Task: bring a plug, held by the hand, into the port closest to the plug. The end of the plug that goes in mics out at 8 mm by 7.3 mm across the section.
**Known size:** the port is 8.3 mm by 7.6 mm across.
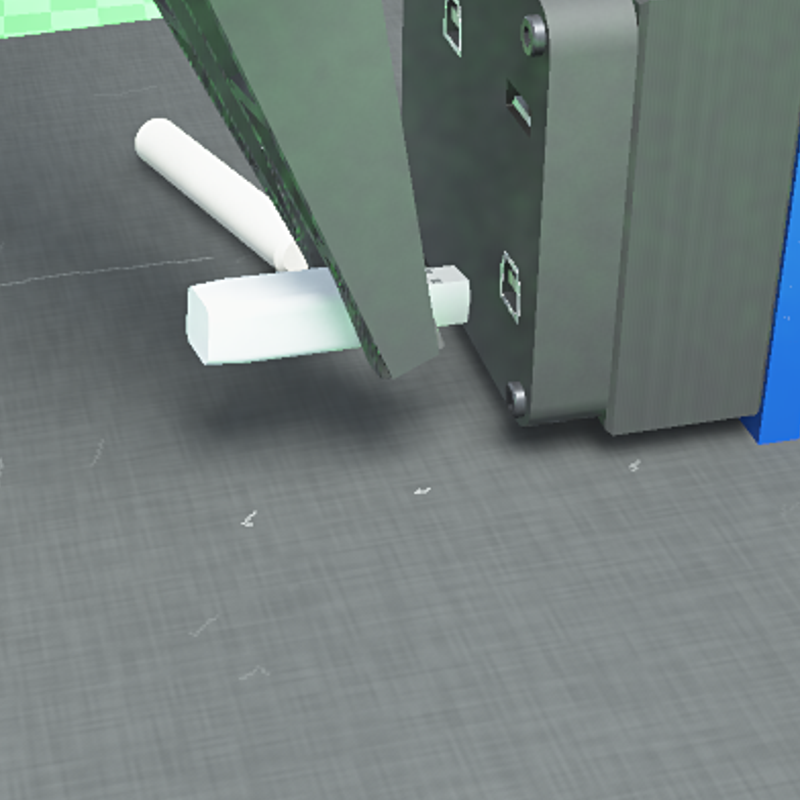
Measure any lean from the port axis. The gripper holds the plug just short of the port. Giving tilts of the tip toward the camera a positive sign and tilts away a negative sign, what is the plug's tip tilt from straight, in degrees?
-11°
